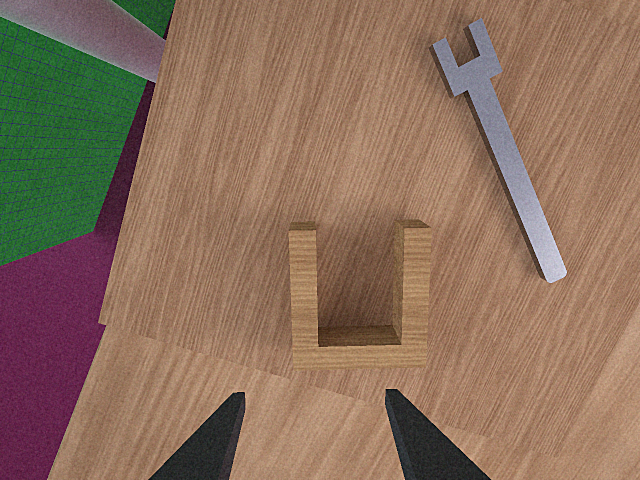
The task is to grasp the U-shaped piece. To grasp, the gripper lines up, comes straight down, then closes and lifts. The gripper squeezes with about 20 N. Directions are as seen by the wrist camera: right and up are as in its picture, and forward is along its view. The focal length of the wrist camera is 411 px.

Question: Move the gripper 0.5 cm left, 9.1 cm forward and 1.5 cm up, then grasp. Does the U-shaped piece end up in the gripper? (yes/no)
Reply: no

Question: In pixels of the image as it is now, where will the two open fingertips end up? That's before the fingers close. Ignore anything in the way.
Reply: (262, 324) and (356, 322)

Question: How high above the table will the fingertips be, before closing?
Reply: 3.7 cm
